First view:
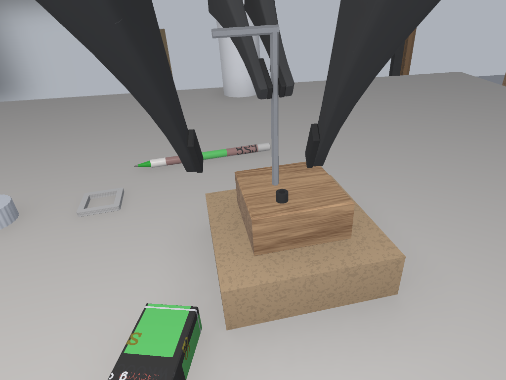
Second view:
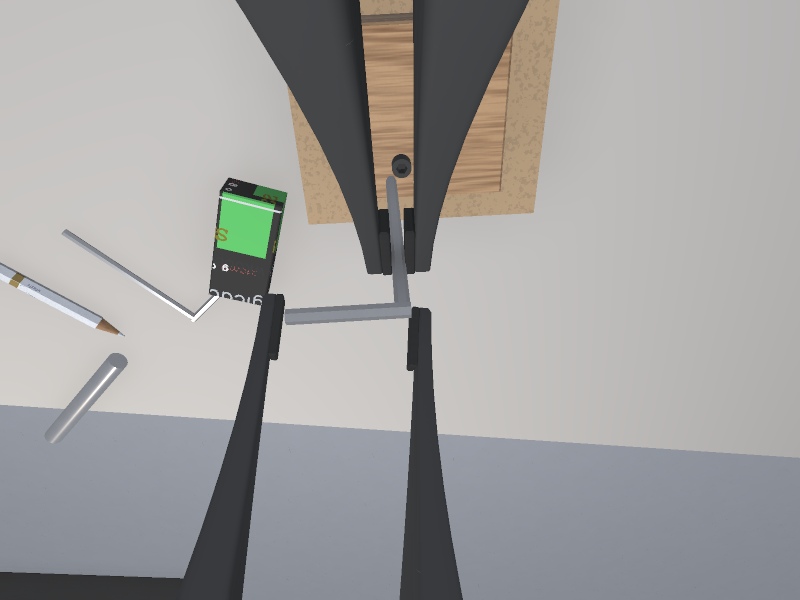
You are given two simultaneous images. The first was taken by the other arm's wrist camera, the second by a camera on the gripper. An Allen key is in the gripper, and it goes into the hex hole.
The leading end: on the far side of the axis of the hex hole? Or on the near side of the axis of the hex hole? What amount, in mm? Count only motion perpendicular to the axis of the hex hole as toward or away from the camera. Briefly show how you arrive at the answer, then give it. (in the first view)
The first view: leading end at [275, 184], hex hole at [281, 191]
The second view: leading end at [390, 180], hex hole at [401, 168]
Let g be the gap along the axis, d the offset away from the first view's camera, and s the offset to the right in the first view
s ≈ -3.4 mm
In the first view it looks 4.0 mm out along the axis: 0.87 g + 0.5 d + 0.01 s = 4.0
In the second view it looks 3.3 mm out along the axis: 0.34 g - 0.89 d + 0.3 s = 3.3
Solving: g = 6.1 mm, d = -2.5 mm
Answer: Near side, 2.5 mm
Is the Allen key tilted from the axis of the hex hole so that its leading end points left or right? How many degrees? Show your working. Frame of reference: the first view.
Leading end at [275, 184]
50 mm back along its center line: [274, 86]
If it were straight, that would be at [272, 85]
The difference has a component of 2.1 px right
At about 2.25 px/mm, that's 2.1 / 2.25 = 0.9 mm
Its rear end leans asin(0.9 / 50) = 1° that way, so its leading end points left
Answer: Left, 1°
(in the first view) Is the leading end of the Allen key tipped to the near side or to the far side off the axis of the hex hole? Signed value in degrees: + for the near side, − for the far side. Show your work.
Leading end at [275, 184]
50 mm back along its center line: [274, 86]
If it were straight, that would be at [272, 85]
The difference has a component of 0.4 px to the near side
At about 0.51 px/mm, that's 0.4 / 0.51 = 0.8 mm
Its rear end leans asin(0.8 / 50) = 1° that way, so its leading end points to the far side
Answer: -1
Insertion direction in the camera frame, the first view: [0.06, 0.87, 0.49]
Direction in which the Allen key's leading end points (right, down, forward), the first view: [0.04, 0.86, 0.51]
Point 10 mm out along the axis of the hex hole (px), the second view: [403, 179]
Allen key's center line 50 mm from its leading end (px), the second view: [398, 256]
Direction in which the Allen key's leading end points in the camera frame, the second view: [-0.04, -0.59, 0.81]
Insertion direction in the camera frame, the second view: [-0.03, -0.57, 0.82]
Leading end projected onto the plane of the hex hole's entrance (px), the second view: [390, 173]
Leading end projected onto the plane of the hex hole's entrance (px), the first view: [275, 194]
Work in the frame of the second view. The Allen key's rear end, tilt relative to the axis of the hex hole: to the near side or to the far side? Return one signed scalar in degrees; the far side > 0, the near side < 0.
+1
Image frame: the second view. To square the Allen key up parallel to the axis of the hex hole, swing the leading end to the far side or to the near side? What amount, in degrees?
Far side, 1°
